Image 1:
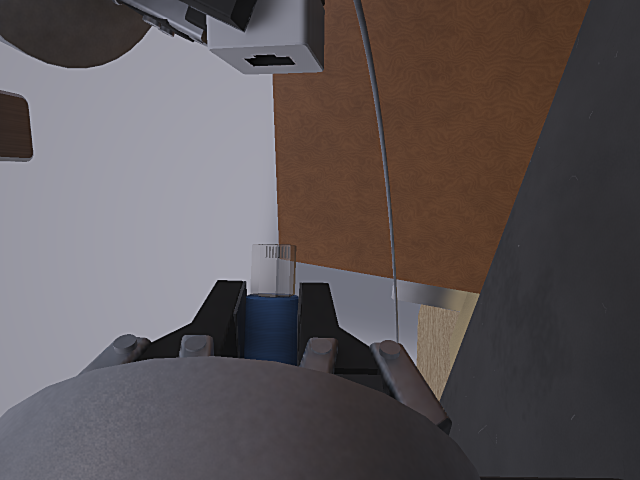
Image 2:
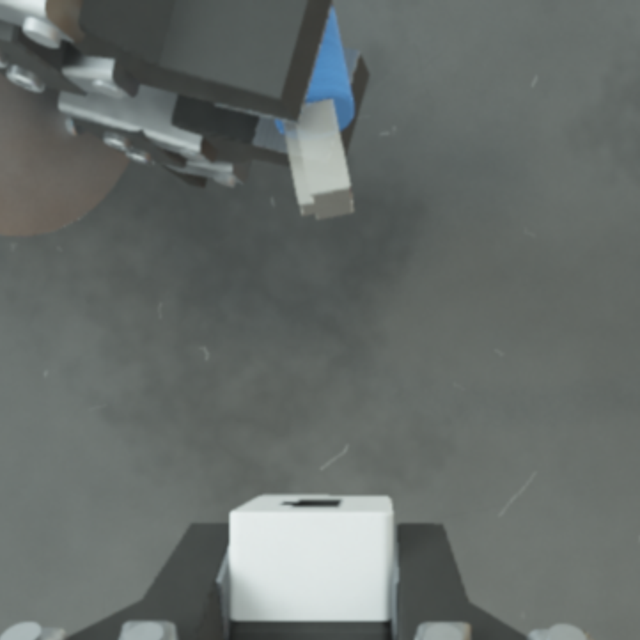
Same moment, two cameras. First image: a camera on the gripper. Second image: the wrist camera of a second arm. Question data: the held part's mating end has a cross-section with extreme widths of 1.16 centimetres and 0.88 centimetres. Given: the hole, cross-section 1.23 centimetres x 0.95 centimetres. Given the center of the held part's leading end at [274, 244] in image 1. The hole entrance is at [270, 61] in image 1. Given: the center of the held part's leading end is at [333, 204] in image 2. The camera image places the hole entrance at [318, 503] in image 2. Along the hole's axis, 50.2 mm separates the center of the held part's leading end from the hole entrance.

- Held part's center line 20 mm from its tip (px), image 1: [272, 312]
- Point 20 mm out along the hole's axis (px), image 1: [270, 138]
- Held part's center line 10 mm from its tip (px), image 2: [321, 147]
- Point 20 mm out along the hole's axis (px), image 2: [318, 384]
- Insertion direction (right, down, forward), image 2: [0.00, 1.00, 0.00]
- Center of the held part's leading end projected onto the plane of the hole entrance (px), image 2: [332, 503]
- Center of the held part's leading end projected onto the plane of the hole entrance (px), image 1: [273, 64]
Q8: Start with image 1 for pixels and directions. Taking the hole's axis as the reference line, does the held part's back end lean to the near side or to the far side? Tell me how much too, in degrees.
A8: 12° to the near side
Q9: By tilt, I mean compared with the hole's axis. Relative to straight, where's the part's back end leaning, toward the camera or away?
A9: It's leaning toward the camera.
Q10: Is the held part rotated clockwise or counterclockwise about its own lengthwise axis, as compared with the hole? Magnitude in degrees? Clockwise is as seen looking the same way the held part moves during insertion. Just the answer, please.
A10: 0°
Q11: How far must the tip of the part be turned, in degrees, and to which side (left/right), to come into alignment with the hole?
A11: 2 degrees, left
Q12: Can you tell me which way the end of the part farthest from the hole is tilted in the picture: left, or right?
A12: Left
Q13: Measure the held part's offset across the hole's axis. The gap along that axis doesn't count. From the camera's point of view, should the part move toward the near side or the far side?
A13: Toward the near side.
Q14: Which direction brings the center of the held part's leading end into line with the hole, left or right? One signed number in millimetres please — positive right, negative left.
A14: -0.9
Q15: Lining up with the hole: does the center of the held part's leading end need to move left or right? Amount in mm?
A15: 0.9 mm left
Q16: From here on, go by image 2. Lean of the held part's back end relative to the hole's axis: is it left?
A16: Yes
